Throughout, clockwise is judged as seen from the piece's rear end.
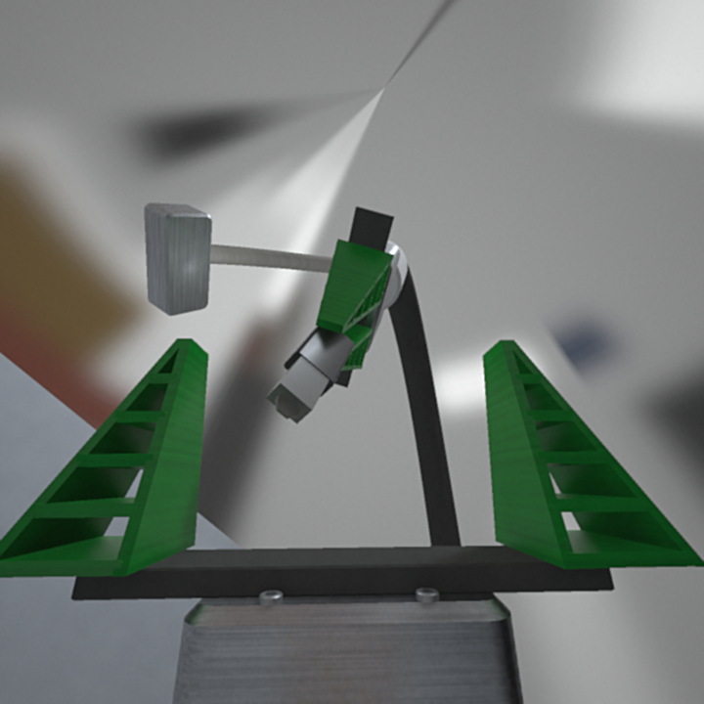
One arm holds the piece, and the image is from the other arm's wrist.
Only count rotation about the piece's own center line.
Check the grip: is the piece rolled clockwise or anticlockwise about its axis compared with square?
anticlockwise

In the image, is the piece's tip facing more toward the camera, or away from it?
toward

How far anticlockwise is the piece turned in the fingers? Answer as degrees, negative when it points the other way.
28
